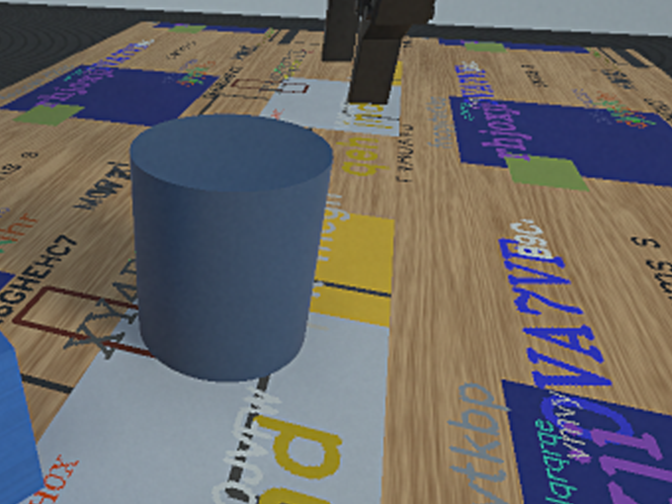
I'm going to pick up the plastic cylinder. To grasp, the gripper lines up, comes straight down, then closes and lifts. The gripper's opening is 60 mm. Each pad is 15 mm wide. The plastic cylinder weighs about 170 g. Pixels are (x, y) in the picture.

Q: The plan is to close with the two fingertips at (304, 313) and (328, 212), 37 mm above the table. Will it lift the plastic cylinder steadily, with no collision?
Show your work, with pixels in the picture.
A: Way in: clear.
The fingers overlap it by 31 mm from their tips.
They only catch its edge, so the first finger pushes it aside.
Answer: No.
